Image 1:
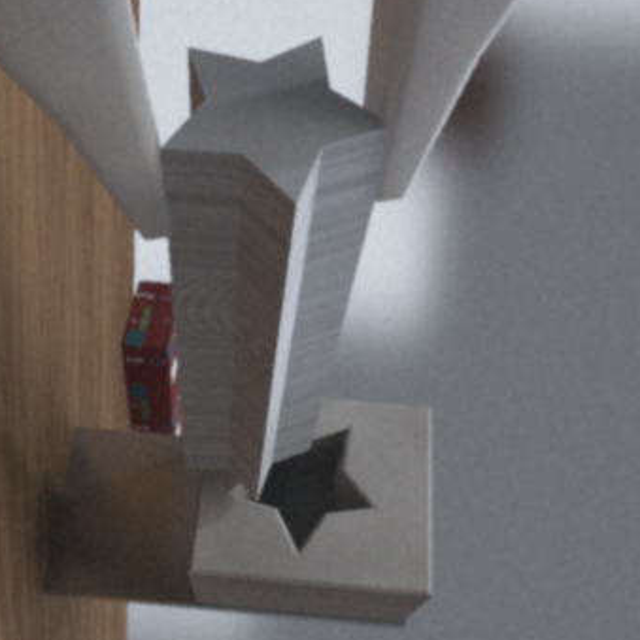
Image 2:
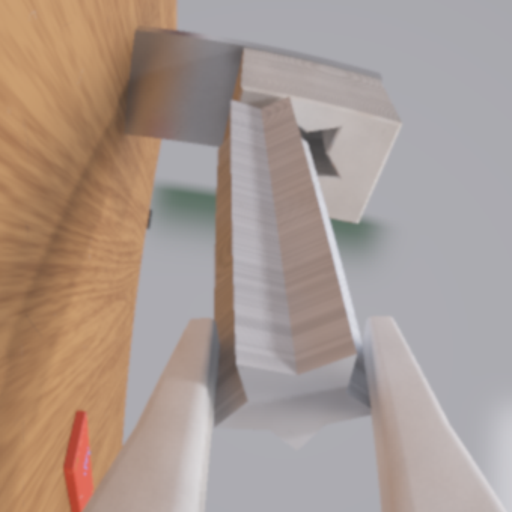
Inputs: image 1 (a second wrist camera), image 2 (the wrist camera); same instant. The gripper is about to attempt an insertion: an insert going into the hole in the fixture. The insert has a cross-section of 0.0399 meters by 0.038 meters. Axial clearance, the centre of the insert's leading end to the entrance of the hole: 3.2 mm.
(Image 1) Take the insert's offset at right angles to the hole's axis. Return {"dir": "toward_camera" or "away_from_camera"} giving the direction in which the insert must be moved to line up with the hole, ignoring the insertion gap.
{"dir": "toward_camera"}
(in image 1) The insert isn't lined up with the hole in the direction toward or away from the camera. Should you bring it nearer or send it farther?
Nearer
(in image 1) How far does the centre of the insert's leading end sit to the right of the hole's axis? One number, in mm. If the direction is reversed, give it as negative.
-19.6
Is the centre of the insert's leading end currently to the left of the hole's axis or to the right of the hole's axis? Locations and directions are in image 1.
left
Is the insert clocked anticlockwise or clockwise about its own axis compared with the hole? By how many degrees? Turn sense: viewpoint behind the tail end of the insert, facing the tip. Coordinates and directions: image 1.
15 degrees anticlockwise
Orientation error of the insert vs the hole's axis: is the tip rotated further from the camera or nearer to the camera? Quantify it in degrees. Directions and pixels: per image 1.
3 degrees nearer
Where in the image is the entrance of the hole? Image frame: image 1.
[303, 478]
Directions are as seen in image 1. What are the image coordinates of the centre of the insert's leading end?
[245, 439]
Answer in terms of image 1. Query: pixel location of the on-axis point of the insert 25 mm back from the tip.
[247, 406]
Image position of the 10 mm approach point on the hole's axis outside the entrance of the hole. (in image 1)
[305, 468]
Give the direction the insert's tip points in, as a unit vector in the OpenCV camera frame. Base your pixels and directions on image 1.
[-0.05, 0.50, 0.86]
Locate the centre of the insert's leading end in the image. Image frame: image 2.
[261, 132]
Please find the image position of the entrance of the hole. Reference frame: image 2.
[298, 156]
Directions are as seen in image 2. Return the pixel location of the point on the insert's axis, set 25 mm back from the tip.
[265, 158]
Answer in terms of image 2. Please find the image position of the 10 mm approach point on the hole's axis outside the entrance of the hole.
[300, 167]
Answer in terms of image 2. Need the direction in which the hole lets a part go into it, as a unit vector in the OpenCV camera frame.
[-0.04, -0.79, 0.61]
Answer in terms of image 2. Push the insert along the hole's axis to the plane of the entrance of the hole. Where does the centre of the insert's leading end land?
[261, 129]
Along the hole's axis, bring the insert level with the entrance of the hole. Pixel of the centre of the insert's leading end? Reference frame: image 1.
[245, 443]
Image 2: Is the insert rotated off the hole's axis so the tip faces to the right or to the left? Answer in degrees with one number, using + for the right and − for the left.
-3
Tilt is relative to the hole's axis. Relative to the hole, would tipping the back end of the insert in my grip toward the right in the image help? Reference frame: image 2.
No
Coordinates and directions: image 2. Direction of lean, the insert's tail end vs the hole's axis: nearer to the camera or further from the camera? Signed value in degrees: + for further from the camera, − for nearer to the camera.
-3
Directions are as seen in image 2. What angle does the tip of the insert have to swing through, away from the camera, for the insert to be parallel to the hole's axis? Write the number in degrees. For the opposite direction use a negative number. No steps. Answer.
-3
